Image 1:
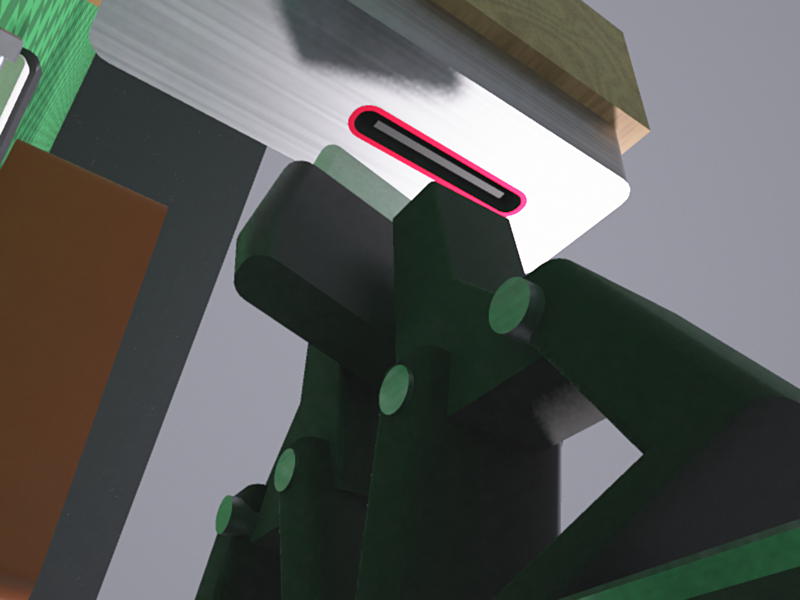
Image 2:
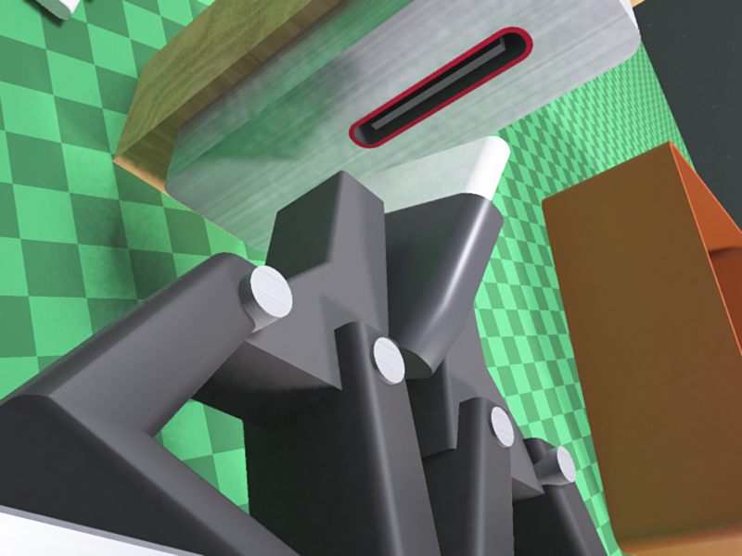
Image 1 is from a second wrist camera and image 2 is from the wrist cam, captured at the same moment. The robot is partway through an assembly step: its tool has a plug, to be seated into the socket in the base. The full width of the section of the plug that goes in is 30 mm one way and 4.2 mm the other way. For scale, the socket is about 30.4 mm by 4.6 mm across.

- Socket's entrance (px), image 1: (441, 164)
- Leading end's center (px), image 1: (409, 214)
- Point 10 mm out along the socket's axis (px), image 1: (442, 211)
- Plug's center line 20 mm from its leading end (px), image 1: (389, 285)
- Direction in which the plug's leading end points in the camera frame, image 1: [0.13, -0.52, 0.85]
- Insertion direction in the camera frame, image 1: [0.03, -0.78, 0.63]
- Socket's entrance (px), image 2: (434, 93)
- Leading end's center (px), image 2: (420, 170)
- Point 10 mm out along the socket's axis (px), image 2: (436, 140)
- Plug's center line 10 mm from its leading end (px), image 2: (396, 220)
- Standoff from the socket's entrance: 11.6 mm
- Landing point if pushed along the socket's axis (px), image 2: (419, 115)
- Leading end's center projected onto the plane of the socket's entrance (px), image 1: (410, 159)
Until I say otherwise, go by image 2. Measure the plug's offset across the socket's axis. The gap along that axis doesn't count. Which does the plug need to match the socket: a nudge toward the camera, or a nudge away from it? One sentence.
It needs a nudge toward the camera.
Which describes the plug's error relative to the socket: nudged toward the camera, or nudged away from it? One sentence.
It's nudged away from the camera.
